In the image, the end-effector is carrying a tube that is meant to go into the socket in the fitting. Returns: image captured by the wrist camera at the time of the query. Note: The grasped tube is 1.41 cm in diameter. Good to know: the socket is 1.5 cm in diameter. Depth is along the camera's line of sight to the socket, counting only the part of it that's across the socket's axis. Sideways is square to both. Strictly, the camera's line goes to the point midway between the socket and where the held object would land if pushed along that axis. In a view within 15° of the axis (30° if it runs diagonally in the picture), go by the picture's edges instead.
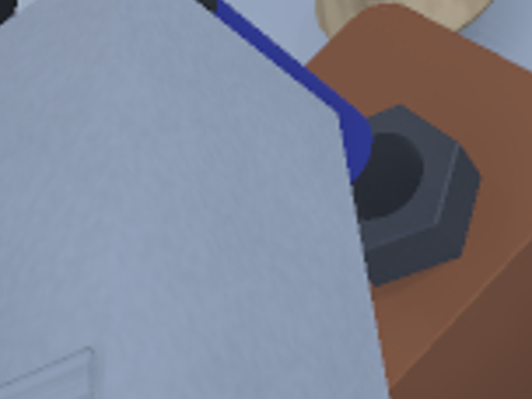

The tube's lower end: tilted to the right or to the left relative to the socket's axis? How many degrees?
11° right

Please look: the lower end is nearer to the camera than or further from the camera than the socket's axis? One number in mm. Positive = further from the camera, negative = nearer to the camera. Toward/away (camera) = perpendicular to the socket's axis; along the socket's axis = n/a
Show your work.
Lower end at (329, 151), socket at (375, 174)
Gap along the axis ≈ 12.2 mm
Pushed straight in, it lands at (365, 197)
Its miss has a component of 12.4 px nearer to the camera
Scale that way ≈ 5.39 px/mm
Offset = 12.4 / 5.39 = 2.3 mm
Answer: -2.3
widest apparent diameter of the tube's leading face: 99 px
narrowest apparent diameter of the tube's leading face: 73 px
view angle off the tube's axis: 45°
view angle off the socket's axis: 41°
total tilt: 11°
